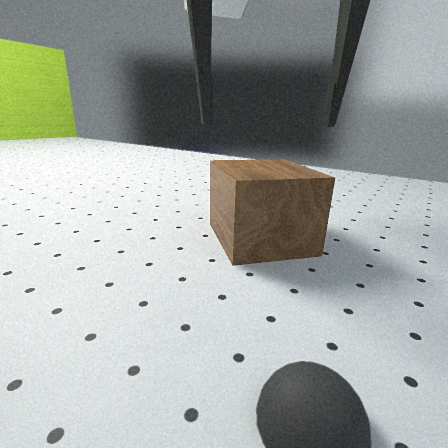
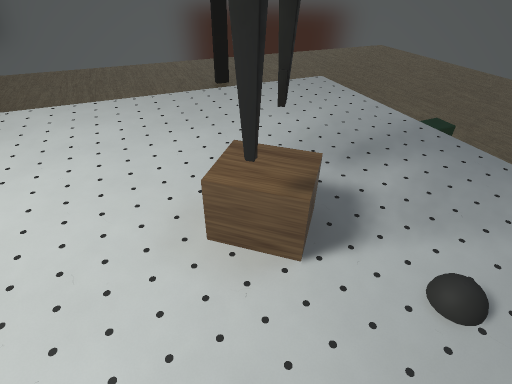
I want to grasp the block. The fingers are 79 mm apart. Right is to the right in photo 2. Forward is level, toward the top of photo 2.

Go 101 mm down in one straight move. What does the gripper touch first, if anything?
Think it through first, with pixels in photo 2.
Path of the gripper's tip: (268, 127) to (263, 240)
Height above the table: 79 mm to -22 mm
After 80 mm, a finger hits the table at (272, 192).
Answer: The table
